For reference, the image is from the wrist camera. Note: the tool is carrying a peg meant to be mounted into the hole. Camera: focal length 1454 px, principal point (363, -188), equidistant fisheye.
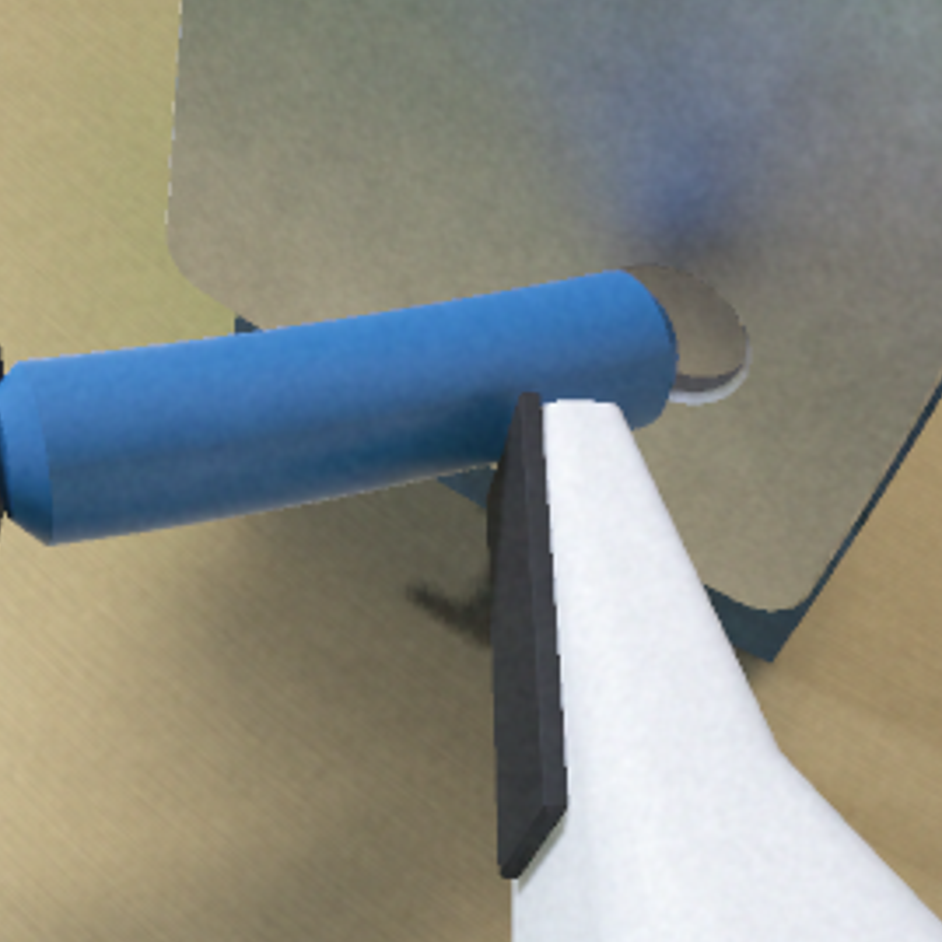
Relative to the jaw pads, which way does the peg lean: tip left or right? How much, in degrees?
67° right
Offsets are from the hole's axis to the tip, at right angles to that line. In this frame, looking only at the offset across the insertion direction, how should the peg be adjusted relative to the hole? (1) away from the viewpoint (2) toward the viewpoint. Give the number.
1
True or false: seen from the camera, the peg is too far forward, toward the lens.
True
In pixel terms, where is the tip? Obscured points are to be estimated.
(647, 344)
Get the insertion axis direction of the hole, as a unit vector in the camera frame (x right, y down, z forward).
[0.56, -0.33, 0.76]
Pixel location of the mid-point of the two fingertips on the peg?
(254, 429)
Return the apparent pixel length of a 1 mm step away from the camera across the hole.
10.1
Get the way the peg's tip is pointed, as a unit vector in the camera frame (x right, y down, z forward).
[0.92, -0.01, 0.40]
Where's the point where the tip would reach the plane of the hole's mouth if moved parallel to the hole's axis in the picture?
(674, 305)
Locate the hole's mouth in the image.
(668, 336)
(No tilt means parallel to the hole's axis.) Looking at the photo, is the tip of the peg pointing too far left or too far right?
It's pointing too far right.
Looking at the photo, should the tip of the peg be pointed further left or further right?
It should be pointed further left.
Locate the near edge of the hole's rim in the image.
(702, 289)
